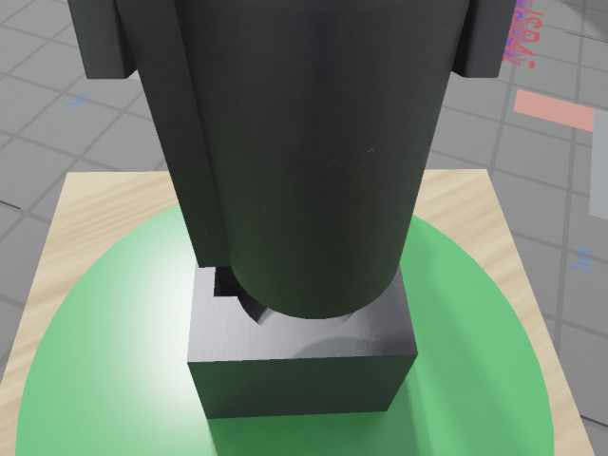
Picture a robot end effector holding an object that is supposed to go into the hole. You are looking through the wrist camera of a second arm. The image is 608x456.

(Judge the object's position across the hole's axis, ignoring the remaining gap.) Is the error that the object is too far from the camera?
No
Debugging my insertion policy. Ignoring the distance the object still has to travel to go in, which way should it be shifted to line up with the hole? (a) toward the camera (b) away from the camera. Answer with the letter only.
b
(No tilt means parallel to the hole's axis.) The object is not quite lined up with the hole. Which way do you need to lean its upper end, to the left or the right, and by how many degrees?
To the right, 3°
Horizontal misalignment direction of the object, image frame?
right
